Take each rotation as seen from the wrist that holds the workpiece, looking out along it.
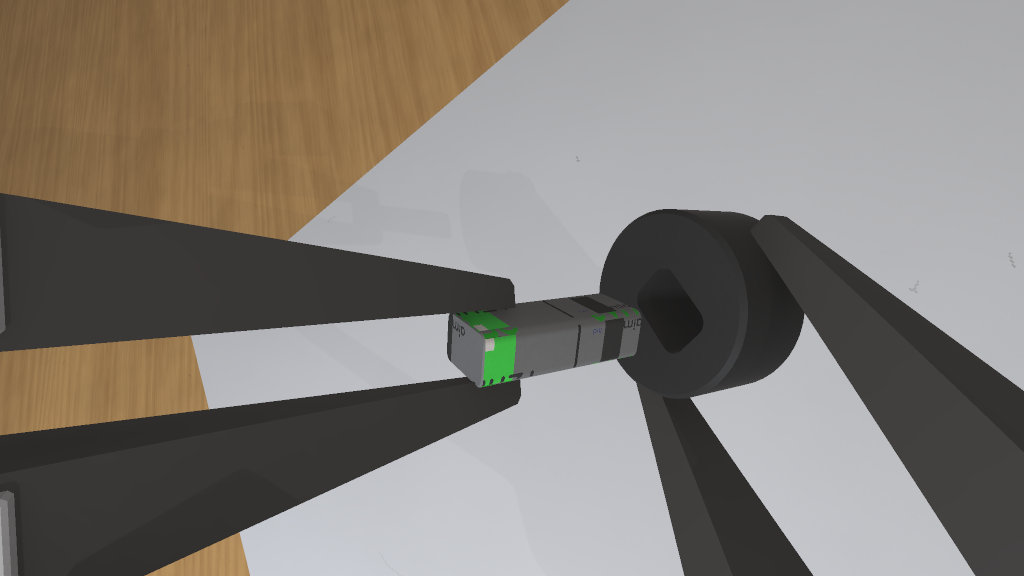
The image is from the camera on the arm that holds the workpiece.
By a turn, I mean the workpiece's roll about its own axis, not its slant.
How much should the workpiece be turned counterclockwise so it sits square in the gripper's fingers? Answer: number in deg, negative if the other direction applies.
19

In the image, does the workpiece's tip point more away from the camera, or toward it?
away

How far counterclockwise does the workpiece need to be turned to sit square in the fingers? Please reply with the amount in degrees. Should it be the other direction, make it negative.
19
